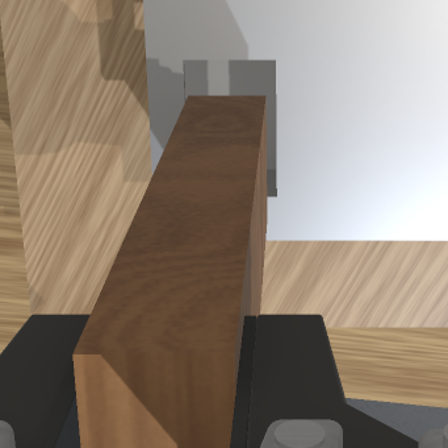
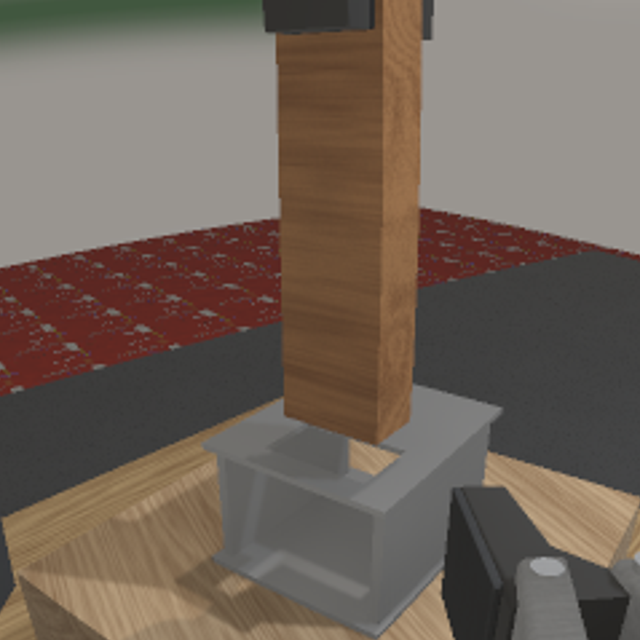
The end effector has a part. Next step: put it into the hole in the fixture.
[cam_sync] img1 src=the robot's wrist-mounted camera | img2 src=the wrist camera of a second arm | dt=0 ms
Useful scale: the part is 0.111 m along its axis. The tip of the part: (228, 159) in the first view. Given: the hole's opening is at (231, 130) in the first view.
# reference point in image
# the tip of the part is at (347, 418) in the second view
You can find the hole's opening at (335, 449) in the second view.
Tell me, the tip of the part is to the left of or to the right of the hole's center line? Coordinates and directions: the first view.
right
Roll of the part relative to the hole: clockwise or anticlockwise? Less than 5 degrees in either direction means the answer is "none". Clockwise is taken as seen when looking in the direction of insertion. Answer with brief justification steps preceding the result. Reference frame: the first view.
Across its tip, its midline runs from (190, 159) to (266, 159)
Matched to the hole, that would run from (190, 159) to (266, 159)
So it's rolled about 0°
=> none
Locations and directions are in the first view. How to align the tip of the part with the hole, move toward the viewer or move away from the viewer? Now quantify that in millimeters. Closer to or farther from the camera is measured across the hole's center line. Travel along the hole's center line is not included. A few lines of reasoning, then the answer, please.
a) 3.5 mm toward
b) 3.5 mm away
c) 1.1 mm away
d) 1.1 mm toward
The first view: tip at (228, 159), hole at (231, 130)
The second view: tip at (347, 418), hole at (335, 449)
Let g be the gap along the axis, d the offset away from the first view's camera, and s the offset to the right in the first view
s ≈ 0.9 mm
In the first view it looks 6.1 mm out along the axis: 0.27 g + 0.96 d - 0.01 s = 6.1
In the second view it looks 7.9 mm out along the axis: 0.88 g - 0.36 d + 0.32 s = 7.9
Solving: g = 10.1 mm, d = 3.5 mm
=> a
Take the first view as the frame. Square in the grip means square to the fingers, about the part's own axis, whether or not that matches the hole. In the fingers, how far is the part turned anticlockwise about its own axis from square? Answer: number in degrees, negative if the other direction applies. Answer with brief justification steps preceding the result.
Across its tip, its midline runs from (190, 159) to (266, 159)
Square in the fingers, that would run from (190, 159) to (266, 159)
So it's rolled about 0°
=> 0
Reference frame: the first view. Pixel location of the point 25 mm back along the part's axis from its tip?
(220, 198)
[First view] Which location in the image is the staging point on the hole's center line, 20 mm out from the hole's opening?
(225, 156)
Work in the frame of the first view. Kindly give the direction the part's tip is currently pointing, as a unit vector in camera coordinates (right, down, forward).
[0.00, -0.34, 0.94]
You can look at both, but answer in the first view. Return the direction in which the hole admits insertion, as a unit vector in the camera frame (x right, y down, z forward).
[0.00, -0.34, 0.94]
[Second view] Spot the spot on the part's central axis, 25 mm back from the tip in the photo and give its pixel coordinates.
(348, 325)
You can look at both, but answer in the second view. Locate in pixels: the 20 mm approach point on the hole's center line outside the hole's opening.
(335, 379)
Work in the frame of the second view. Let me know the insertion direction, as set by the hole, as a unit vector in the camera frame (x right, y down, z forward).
[0.01, 0.91, 0.42]
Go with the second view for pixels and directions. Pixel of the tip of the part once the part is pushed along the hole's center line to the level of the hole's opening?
(346, 453)
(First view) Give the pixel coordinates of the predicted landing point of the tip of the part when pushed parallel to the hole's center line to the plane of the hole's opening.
(231, 145)
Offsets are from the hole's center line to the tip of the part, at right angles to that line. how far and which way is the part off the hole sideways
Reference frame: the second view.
3.0 mm right
